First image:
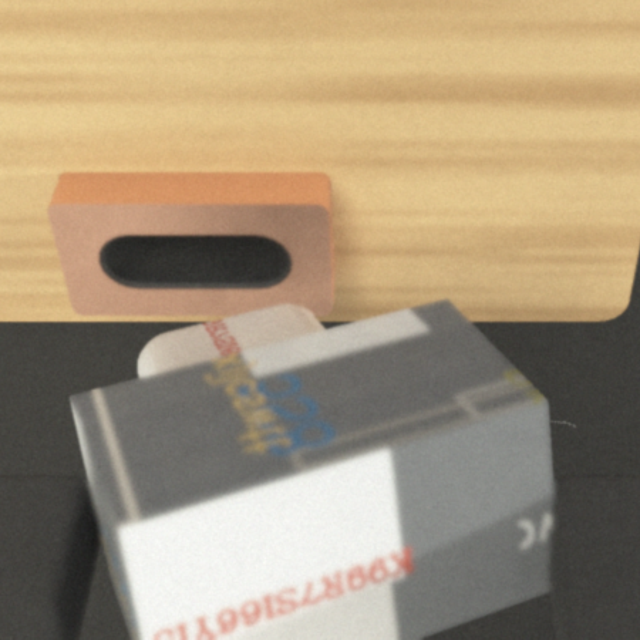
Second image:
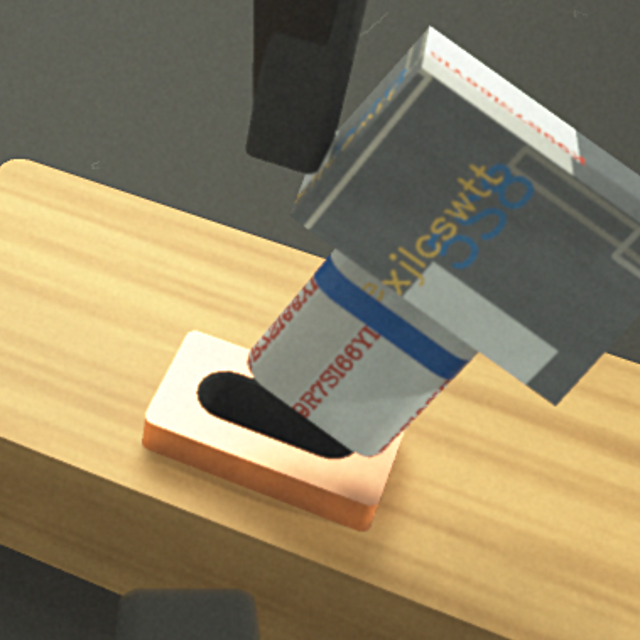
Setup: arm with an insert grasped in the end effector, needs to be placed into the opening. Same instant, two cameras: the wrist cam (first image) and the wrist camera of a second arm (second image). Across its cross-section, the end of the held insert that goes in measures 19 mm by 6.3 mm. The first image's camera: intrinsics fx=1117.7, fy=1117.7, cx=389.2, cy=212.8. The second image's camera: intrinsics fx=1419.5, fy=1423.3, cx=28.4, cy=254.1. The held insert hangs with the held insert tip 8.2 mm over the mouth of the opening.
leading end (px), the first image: [227, 344]
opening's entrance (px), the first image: [195, 262]
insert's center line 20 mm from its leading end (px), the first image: [280, 431]
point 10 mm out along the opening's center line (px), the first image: [182, 330]
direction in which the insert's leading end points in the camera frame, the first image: [-0.36, -0.28, 0.89]
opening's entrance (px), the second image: [278, 413]
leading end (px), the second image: [311, 406]
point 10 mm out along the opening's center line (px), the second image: [291, 360]
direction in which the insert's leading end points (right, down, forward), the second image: [-0.50, 0.72, 0.48]
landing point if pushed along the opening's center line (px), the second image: [299, 449]
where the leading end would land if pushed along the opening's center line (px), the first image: [235, 289]
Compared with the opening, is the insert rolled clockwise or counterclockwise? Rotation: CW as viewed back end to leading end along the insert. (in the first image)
counterclockwise
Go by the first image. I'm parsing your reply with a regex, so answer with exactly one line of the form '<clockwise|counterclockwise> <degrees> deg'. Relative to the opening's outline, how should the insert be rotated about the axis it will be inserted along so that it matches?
clockwise 2 deg
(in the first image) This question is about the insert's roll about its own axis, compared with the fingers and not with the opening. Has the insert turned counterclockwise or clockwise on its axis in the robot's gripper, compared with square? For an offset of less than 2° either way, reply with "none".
counterclockwise
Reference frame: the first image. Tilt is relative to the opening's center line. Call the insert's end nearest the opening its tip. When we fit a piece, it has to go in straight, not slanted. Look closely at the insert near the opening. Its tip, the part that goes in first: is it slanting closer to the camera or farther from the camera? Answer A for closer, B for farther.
B
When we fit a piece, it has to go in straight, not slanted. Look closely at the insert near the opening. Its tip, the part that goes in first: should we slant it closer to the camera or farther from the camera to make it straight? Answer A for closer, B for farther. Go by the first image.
A
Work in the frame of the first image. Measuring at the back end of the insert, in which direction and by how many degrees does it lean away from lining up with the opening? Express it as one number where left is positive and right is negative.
-16°
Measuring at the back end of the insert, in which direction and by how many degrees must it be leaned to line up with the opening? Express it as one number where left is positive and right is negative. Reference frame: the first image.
+16°
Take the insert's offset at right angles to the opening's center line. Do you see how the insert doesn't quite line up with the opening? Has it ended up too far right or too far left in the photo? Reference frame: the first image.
It's ended up too far right.
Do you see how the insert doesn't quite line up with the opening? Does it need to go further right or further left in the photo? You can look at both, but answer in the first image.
It needs to go further left.
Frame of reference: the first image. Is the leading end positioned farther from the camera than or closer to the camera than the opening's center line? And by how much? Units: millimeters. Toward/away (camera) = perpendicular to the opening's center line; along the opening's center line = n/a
3.1 mm farther
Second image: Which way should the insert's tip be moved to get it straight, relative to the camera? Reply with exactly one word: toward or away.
away
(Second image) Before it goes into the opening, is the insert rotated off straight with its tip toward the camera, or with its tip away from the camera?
It's rotated with its tip toward the camera.
